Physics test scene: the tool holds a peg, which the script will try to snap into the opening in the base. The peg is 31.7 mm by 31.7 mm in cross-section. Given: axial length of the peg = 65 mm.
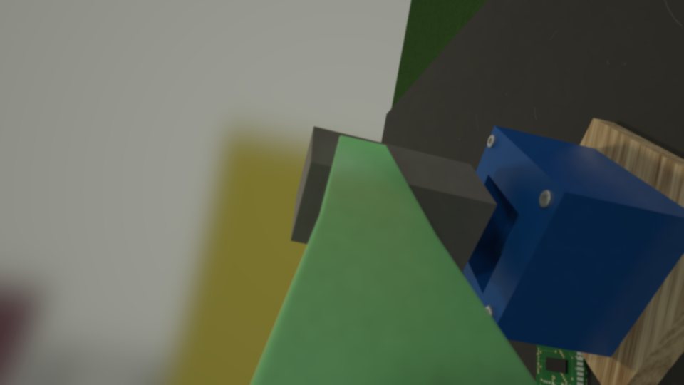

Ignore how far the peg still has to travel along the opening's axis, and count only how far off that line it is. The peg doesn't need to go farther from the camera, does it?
Yes, it does.
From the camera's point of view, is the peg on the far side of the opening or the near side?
The near side
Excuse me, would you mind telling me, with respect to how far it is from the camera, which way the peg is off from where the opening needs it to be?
Too near the camera
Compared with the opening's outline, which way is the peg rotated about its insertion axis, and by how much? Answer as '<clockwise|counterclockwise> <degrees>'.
clockwise 2.6
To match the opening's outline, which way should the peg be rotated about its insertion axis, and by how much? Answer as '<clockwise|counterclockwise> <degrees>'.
counterclockwise 2.6
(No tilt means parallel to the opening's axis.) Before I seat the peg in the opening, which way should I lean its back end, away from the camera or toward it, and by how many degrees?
Away from the camera, by 2.3 degrees.
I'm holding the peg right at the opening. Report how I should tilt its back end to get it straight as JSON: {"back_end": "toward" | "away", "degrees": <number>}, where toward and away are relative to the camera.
{"back_end": "away", "degrees": 2.3}
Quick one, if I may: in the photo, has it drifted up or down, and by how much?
Up, 3.8 mm
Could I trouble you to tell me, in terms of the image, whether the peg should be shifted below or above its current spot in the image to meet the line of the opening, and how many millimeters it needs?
Below, 3.8 mm
